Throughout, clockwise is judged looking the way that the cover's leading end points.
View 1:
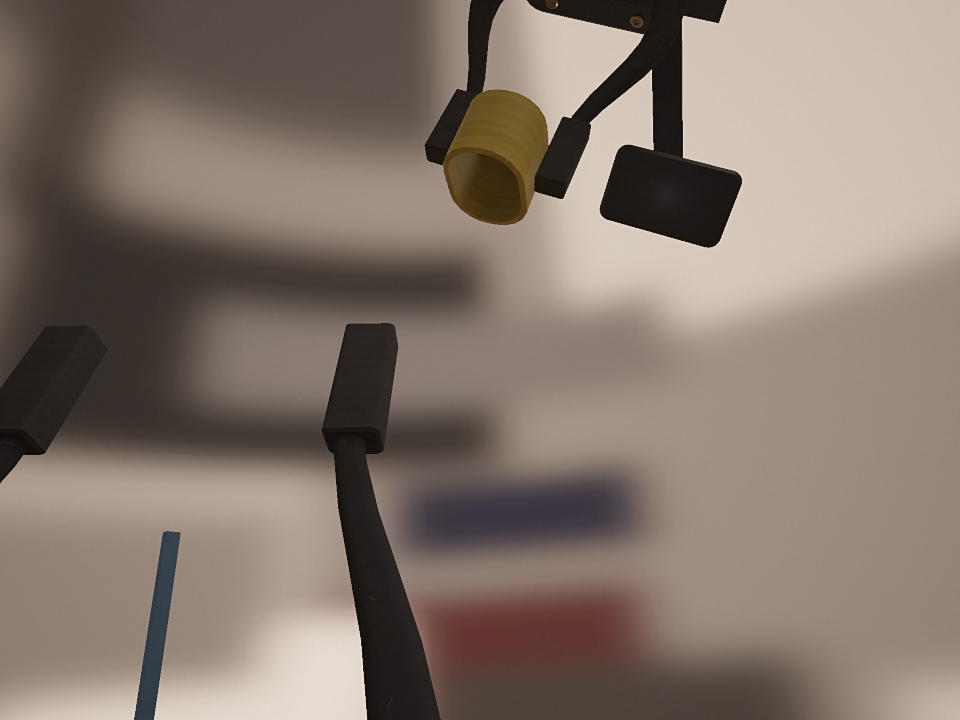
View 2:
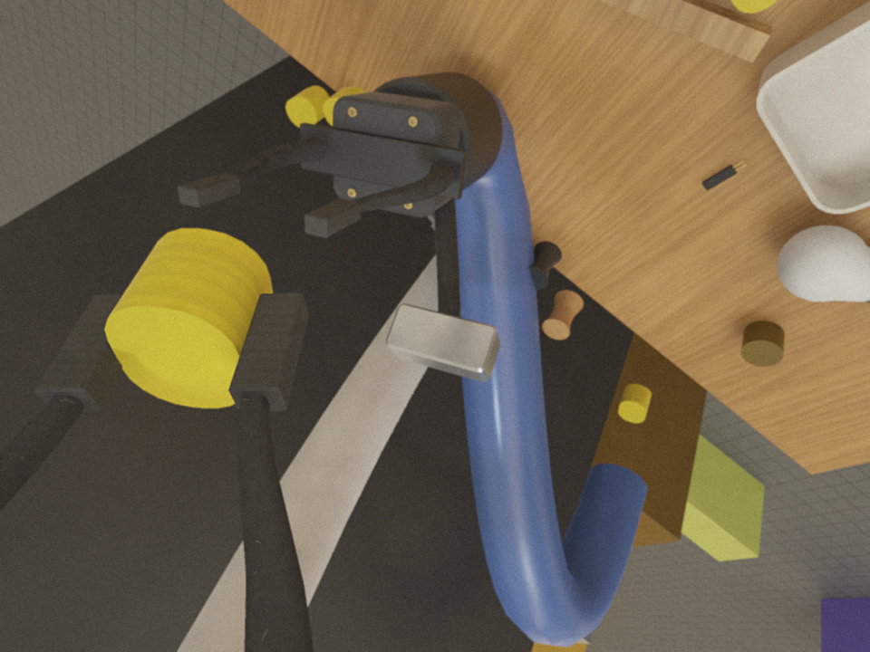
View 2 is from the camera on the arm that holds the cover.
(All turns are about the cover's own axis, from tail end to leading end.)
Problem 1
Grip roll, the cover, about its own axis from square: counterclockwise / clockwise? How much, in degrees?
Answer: Clockwise, 7°
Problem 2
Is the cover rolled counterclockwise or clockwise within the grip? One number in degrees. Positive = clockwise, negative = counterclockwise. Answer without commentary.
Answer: 7
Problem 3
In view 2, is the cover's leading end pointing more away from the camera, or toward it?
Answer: Away
